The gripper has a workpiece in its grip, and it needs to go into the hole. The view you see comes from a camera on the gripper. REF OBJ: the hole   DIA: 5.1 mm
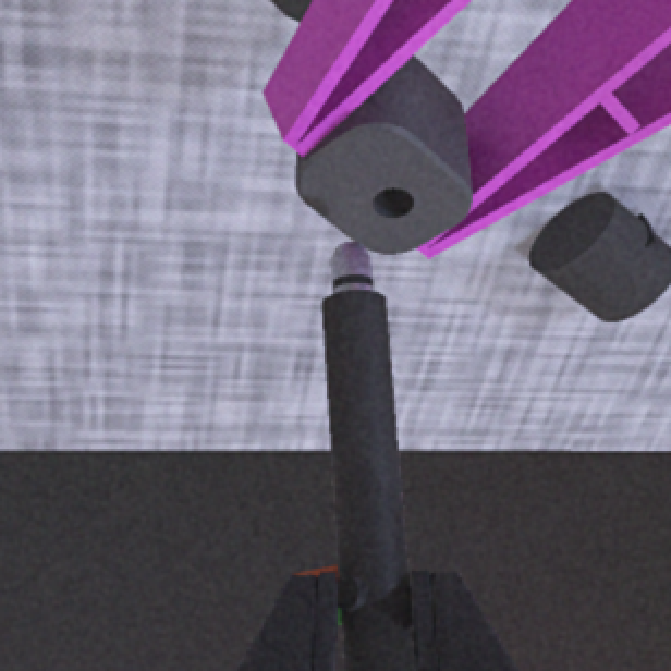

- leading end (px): (350, 247)
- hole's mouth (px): (393, 203)
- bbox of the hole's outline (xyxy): [372, 187, 414, 218]
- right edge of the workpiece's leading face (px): (363, 246)
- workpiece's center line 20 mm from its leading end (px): (361, 411)
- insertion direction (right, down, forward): [-0.02, -0.79, 0.61]
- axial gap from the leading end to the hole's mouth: 0.7 cm
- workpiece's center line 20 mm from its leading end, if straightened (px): (350, 385)
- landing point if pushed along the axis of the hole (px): (349, 201)
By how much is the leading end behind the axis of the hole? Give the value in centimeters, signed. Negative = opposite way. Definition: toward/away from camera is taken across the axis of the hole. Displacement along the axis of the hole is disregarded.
0.0
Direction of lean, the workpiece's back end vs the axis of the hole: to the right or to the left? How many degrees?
3° right
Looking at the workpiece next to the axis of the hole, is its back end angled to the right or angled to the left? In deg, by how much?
3° right
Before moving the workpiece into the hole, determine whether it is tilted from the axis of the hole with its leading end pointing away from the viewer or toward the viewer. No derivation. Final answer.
toward
